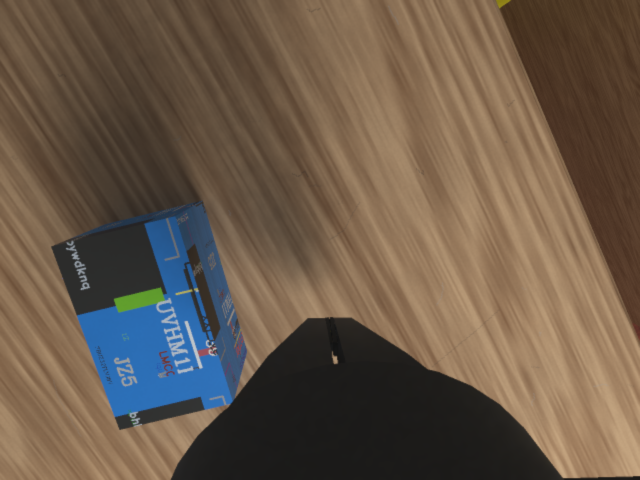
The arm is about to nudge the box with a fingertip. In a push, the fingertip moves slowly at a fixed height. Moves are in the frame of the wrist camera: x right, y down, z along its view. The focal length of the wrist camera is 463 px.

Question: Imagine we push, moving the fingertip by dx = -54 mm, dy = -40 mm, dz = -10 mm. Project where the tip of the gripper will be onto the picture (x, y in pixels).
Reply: [169, 207]

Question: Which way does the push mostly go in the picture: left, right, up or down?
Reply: left

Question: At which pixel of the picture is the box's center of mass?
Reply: [164, 307]

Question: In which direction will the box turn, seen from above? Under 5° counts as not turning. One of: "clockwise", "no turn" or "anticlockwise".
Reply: anticlockwise

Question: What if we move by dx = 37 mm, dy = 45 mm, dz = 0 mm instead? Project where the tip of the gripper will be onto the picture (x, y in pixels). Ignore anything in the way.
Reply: [433, 449]

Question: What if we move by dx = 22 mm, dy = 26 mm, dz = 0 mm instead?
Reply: [390, 394]
